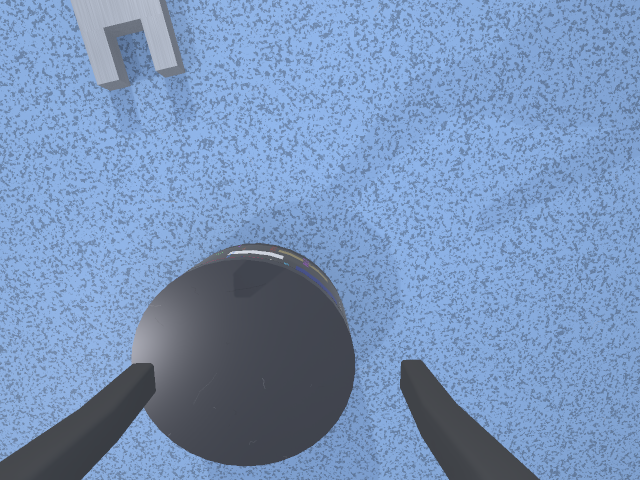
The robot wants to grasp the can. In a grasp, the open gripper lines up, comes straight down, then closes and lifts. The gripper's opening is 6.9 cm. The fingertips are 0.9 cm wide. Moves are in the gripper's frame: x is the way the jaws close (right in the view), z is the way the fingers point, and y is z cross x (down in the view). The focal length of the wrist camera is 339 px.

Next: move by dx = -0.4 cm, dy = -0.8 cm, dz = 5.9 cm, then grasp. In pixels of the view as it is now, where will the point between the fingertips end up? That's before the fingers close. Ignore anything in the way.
[282, 287]

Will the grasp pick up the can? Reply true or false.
false

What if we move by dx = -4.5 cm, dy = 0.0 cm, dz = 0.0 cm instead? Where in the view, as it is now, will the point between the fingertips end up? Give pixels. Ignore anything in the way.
[116, 379]

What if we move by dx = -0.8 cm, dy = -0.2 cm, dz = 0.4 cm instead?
[253, 361]

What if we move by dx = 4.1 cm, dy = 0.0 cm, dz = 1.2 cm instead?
[410, 354]
